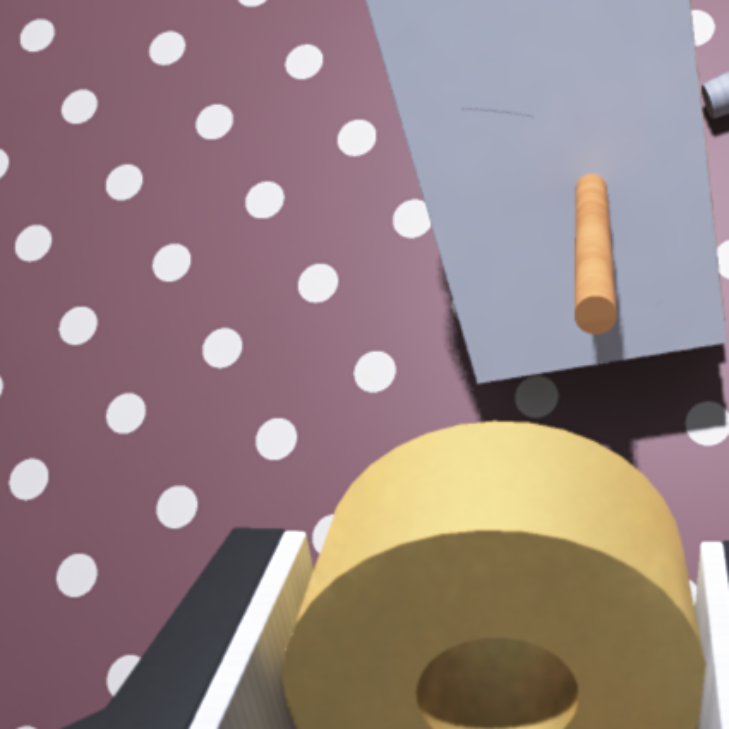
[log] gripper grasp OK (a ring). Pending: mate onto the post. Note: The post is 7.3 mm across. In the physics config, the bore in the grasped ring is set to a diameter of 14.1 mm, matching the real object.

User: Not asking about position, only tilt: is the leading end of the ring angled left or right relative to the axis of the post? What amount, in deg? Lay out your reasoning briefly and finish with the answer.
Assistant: Leading end at (506, 573)
10 mm back along its center line: (501, 642)
If it were straight, that would be at (499, 645)
The difference has a component of 2.4 px right
At about 10.74 px/mm, that's 2.4 / 10.74 = 0.2 mm
Its rear end leans asin(0.2 / 10) = 1° that way, so its leading end points left
=> Left, 1°
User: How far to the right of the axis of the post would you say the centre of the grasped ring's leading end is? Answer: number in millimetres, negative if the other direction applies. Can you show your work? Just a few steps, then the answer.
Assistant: Leading end at (506, 573), post at (595, 315)
Gap along the axis ≈ 70.4 mm
Pushed straight on, it lands at (534, 287)
Its miss has a component of 61.6 px left
Scale that way ≈ 5.91 px/mm
Offset = 61.6 / 5.91 = 10.4 mm
=> -10.4
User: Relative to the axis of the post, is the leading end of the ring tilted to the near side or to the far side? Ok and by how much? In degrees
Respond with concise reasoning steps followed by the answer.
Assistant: If it were straight, the ring would be seen about 43° from end-on
It's seen about 40° from end-on
Its rear end leans 43 - 40 = 3° to the near side, so its leading end points to the far side
=> Far side, 3°
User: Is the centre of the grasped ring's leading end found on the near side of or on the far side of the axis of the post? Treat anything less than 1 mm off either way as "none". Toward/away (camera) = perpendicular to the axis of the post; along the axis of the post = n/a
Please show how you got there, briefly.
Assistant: Leading end at (506, 573), post at (595, 315)
Gap along the axis ≈ 70.4 mm
Pushed straight on, it lands at (534, 287)
Its miss has a component of 25.5 px to the near side
Scale that way ≈ 5.42 px/mm
Offset = 25.5 / 5.42 = 4.7 mm
=> Near side
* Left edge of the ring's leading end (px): (326, 571)
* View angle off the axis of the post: 26°
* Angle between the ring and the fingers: 4°
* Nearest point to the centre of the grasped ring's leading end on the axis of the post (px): (605, 608)
